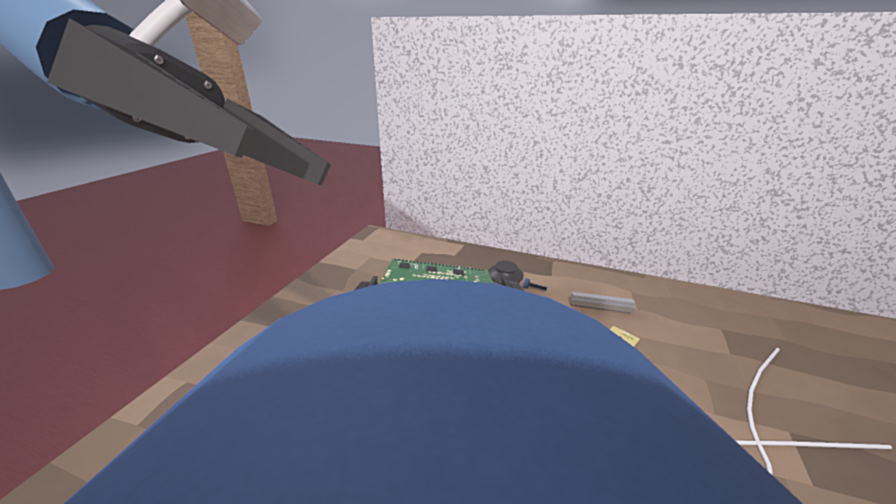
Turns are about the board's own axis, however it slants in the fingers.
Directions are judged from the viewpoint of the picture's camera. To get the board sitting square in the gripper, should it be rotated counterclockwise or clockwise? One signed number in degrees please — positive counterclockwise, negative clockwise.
7
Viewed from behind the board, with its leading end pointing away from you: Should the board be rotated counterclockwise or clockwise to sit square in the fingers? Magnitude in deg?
7° counterclockwise
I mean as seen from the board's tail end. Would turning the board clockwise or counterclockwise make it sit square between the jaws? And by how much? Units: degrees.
7° counterclockwise
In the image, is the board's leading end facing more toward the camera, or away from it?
Away
